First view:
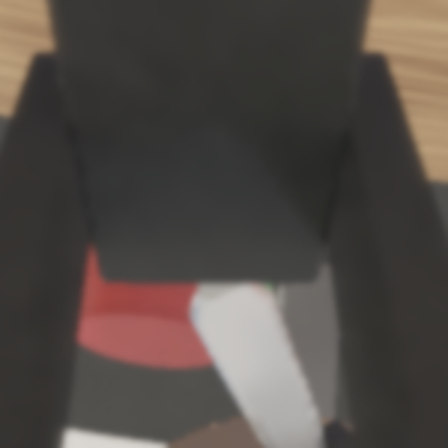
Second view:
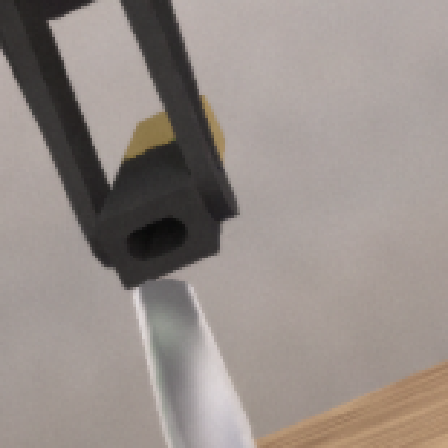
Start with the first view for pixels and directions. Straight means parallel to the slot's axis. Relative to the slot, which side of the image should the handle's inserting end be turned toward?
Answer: Right

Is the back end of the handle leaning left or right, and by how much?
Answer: Right, 11°

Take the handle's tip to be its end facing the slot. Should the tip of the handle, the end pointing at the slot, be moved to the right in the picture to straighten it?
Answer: Yes

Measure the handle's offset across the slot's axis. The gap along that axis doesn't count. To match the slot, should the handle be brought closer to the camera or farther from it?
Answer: Closer

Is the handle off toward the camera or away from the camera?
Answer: away from the camera

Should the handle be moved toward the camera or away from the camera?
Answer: toward the camera

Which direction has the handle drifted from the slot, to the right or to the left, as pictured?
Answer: It has drifted to the right.
